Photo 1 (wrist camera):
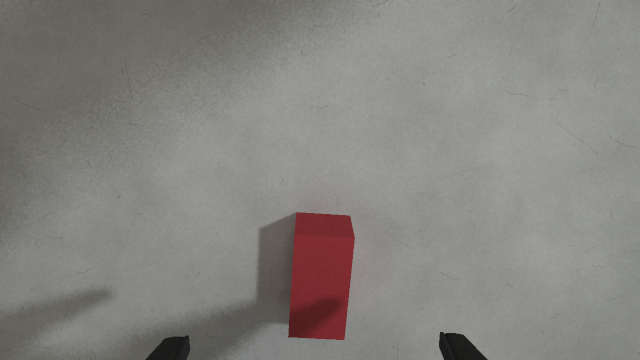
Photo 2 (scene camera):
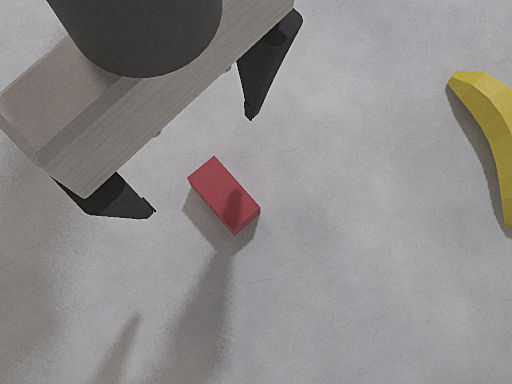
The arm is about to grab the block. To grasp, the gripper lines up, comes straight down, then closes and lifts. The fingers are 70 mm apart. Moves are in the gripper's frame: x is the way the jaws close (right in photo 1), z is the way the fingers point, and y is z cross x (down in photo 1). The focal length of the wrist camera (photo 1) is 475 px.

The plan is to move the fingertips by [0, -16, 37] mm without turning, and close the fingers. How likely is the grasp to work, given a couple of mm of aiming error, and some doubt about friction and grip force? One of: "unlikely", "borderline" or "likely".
unlikely
